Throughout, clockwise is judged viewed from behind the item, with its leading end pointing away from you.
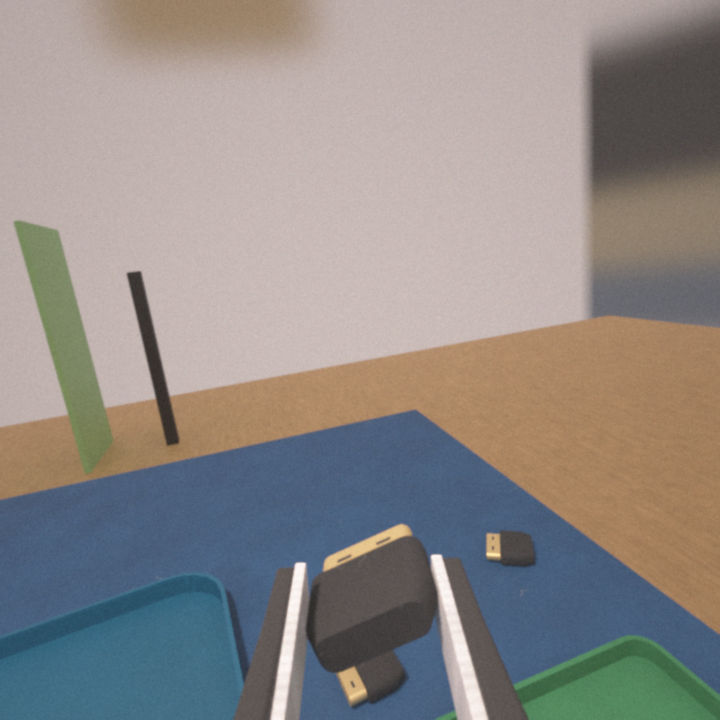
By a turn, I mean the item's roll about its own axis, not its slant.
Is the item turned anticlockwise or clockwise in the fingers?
Anticlockwise

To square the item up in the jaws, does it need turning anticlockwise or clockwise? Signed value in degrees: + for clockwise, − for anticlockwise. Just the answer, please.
22

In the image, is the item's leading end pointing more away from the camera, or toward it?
Away
